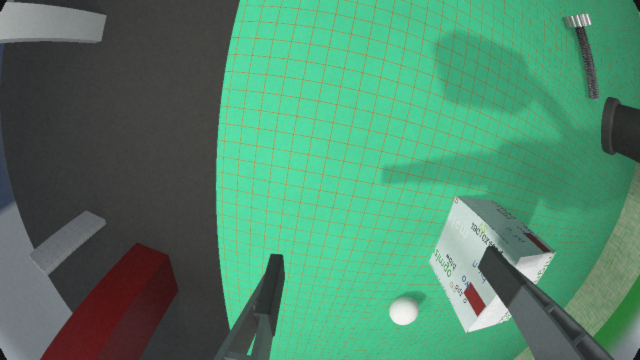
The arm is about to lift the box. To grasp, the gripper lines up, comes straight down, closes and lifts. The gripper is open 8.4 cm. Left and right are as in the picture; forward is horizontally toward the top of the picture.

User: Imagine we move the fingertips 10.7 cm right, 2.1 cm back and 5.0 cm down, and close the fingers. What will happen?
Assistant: It's held firmly, and lifts cleanly.
